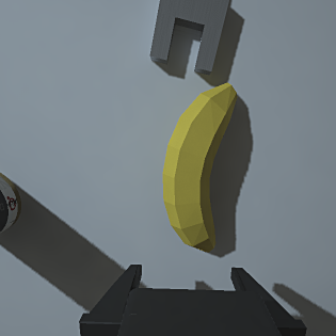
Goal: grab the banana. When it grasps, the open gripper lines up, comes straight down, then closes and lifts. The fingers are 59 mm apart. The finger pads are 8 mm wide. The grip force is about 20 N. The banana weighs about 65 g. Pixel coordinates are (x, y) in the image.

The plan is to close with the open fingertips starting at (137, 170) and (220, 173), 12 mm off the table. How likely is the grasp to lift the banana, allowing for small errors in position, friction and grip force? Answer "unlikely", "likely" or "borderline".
likely
